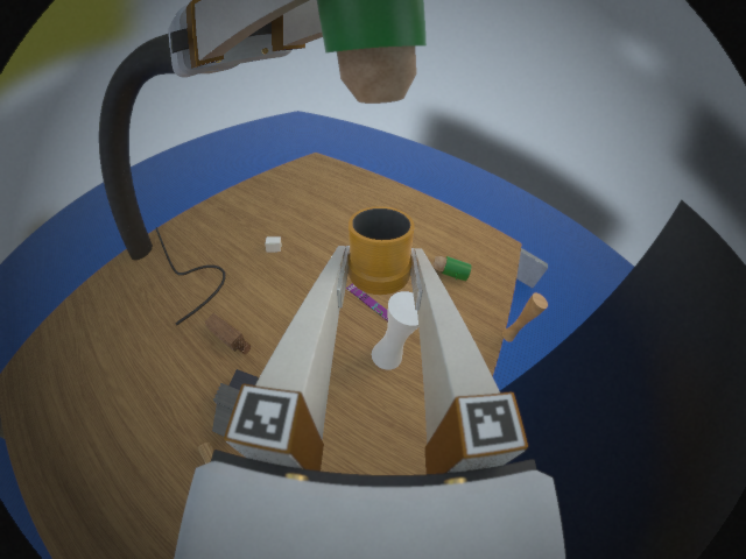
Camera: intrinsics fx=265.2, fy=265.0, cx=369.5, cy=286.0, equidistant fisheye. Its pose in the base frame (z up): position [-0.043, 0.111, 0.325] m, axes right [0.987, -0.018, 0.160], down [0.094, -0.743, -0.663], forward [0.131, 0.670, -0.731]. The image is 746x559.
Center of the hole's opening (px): (381, 222)
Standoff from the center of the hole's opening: 60 mm
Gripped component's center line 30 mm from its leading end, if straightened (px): (382, 24)
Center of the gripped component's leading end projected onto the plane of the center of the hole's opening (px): (377, 225)
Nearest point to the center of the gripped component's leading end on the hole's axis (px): (385, 97)
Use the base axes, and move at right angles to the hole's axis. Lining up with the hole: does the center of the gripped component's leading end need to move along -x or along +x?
+x
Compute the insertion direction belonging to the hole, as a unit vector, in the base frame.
[0.15, -0.01, -0.99]
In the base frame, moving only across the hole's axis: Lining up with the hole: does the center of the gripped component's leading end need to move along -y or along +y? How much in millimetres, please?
+y, 2 mm
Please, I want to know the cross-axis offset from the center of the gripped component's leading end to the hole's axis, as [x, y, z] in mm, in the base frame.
[2.0, 2.1, 0.3]
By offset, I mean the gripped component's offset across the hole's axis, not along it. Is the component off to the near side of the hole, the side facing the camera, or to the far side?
near
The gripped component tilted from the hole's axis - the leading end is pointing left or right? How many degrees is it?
Right, 6 deg
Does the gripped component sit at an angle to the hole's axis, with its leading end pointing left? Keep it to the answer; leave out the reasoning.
No
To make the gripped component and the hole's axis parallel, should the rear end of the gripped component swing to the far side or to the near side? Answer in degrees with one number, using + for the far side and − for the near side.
6
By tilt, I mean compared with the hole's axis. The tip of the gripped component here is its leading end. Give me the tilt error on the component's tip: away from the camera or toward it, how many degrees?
Away from the camera, 6°
